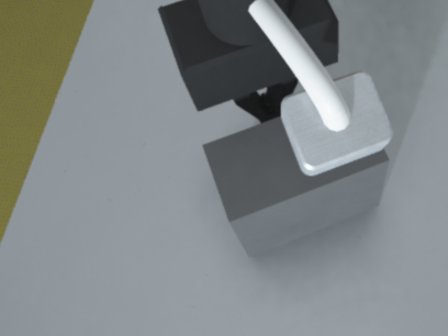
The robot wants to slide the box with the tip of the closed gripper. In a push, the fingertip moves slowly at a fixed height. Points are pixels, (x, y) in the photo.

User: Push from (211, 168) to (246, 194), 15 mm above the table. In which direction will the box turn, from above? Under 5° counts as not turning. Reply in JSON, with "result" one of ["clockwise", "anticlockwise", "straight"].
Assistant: {"result": "anticlockwise"}
